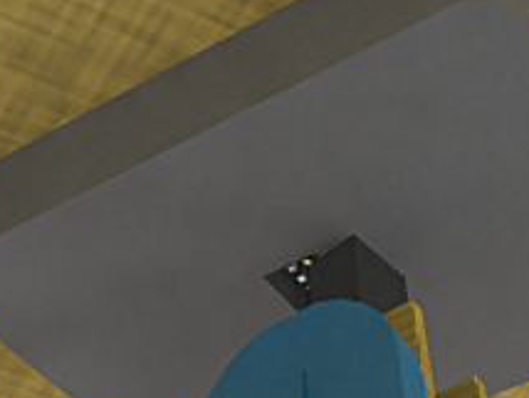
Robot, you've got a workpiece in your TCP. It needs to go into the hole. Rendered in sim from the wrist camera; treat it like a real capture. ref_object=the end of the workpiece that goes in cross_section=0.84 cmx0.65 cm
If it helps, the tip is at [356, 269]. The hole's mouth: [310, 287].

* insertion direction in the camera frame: [0.01, -0.61, 0.79]
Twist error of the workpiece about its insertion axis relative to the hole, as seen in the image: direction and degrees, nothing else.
counterclockwise 9°
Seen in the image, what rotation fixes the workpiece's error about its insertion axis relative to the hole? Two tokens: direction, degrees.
clockwise 9
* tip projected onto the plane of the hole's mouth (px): [356, 264]
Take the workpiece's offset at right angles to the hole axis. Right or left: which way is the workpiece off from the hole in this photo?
It's off to the right.
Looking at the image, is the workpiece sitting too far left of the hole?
No
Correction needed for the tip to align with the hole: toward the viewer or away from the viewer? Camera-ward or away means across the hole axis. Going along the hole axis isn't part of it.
away
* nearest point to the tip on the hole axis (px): [311, 292]
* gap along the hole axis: 0.1 cm
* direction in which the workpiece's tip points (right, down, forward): [0.00, -0.51, 0.86]
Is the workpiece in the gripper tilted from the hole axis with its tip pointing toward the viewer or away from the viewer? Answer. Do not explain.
away
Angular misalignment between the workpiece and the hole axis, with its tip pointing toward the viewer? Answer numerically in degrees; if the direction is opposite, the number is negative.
-7
